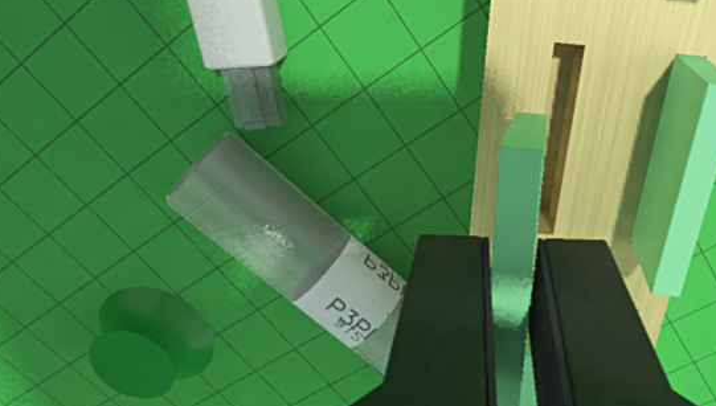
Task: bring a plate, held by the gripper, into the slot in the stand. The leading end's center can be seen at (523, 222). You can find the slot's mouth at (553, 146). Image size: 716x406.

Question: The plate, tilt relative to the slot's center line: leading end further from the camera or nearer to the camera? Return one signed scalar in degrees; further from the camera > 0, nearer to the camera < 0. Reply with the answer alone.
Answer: 10
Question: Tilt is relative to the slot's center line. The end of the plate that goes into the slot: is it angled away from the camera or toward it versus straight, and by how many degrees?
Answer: Away from the camera, 10°
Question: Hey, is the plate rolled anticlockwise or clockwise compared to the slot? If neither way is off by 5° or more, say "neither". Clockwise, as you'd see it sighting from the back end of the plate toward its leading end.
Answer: neither
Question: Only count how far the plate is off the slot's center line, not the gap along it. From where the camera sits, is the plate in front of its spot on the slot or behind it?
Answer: behind
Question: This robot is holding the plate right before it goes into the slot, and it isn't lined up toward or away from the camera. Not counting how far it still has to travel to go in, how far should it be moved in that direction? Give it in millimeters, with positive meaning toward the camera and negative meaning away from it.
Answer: +7.4 mm
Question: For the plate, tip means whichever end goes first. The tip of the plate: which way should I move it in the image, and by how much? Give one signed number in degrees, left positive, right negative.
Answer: 3°
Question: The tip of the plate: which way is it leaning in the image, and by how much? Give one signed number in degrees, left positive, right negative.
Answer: -3°
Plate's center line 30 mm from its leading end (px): (513, 276)
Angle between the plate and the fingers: 16°
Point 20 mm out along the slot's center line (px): (560, 181)
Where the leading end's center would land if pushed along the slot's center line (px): (520, 184)
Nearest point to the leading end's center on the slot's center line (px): (560, 180)
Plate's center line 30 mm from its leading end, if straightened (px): (527, 306)
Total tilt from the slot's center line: 10°
